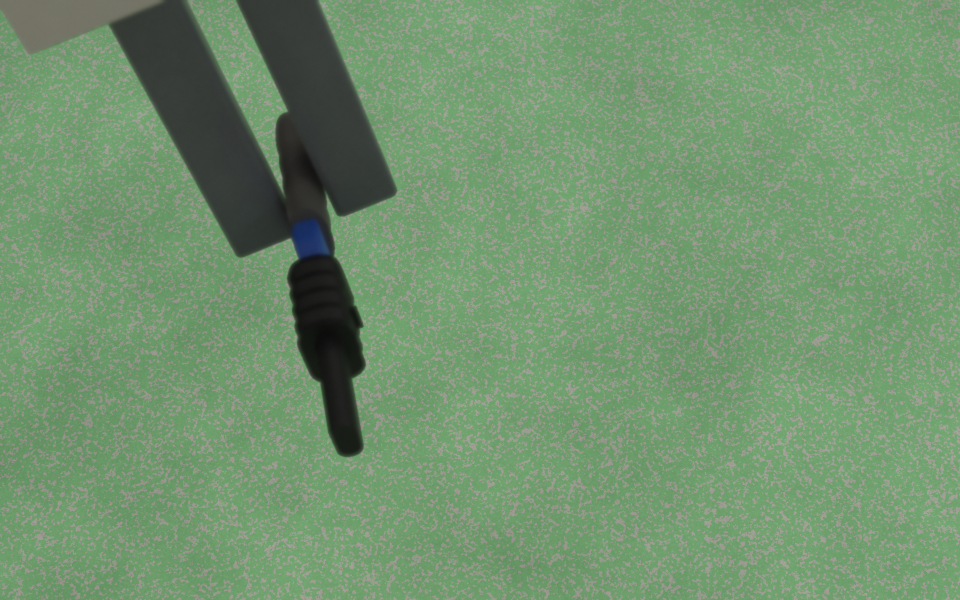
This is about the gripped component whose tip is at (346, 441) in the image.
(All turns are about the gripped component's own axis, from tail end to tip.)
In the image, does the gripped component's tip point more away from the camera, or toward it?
toward
